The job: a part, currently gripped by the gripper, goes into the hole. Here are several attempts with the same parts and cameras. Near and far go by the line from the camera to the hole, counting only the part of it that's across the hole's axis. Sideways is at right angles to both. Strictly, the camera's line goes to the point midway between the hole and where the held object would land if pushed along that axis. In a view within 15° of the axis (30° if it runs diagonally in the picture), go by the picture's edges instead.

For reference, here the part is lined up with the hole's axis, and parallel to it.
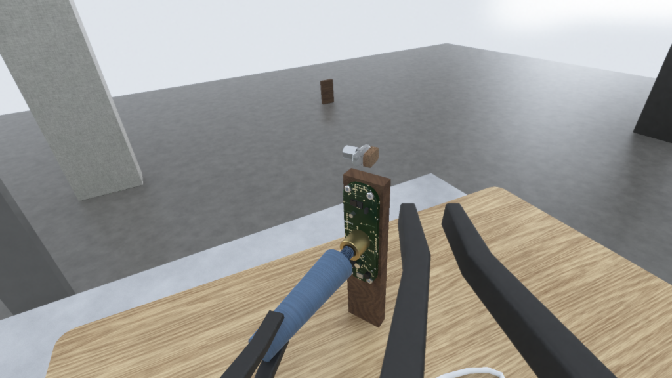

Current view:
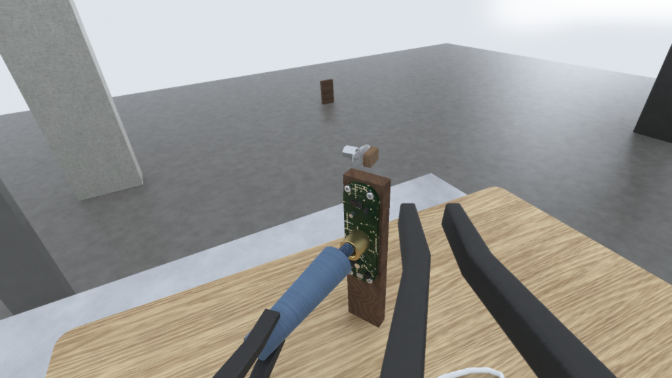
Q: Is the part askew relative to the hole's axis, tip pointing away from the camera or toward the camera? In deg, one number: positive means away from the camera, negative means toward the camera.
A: -2
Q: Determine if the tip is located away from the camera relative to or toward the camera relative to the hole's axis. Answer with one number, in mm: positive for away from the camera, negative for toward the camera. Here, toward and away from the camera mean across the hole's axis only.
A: -5
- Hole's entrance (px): (349, 251)
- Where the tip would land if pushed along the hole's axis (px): (350, 246)
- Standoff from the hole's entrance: 2 mm

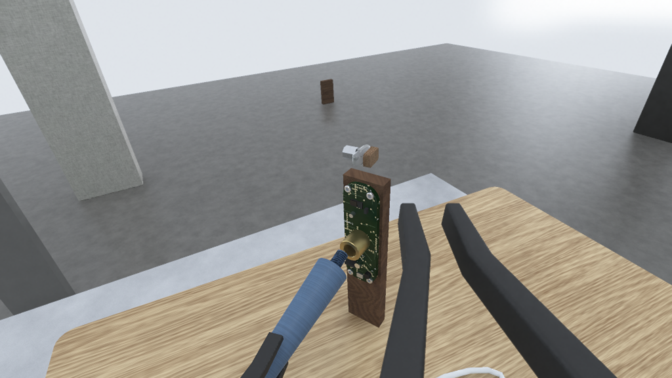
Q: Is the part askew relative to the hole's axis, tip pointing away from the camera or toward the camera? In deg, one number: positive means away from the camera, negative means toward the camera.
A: -12
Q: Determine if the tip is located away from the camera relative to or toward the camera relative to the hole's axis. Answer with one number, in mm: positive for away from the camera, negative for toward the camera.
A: 2
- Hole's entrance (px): (349, 251)
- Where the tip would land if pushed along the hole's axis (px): (345, 250)
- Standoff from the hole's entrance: 5 mm

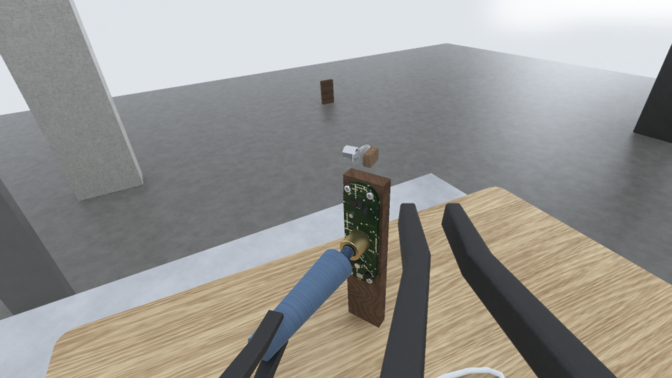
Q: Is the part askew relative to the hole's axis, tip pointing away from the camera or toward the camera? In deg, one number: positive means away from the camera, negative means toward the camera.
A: 0
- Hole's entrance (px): (349, 251)
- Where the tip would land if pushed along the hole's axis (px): (349, 250)
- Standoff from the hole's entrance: 0 mm

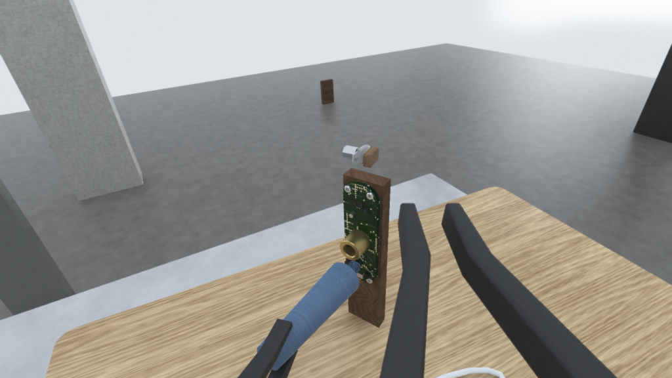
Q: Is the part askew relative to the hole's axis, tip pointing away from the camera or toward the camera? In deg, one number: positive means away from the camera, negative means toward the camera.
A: 5
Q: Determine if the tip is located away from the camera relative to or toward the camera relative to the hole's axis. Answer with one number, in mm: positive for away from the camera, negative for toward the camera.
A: 8
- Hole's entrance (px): (349, 251)
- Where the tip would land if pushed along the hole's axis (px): (355, 265)
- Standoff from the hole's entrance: 1 mm

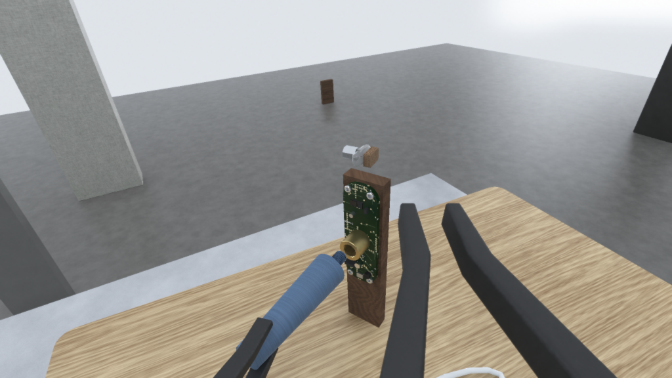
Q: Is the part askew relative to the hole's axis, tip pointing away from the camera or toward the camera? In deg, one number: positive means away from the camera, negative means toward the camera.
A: 0
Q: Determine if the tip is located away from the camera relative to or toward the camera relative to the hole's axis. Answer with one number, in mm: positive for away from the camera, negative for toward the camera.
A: 1
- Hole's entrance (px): (349, 251)
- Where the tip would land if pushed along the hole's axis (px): (346, 249)
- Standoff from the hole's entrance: 8 mm

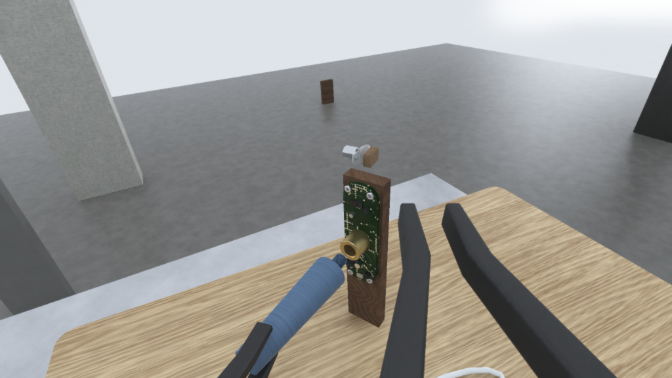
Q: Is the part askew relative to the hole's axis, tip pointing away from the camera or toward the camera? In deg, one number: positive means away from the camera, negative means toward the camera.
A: 0
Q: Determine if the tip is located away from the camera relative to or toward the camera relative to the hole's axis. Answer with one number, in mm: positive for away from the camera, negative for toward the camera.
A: 0
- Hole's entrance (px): (349, 251)
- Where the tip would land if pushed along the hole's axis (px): (348, 250)
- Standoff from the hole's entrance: 10 mm

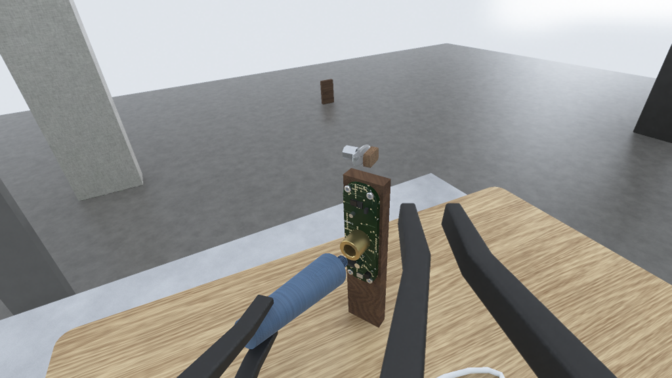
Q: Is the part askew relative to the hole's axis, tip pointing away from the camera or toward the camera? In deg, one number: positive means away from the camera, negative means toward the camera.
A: 13
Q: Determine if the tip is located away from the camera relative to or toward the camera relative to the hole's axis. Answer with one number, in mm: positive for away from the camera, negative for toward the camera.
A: 3
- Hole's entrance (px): (349, 251)
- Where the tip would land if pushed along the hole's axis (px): (348, 254)
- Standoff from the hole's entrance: 9 mm
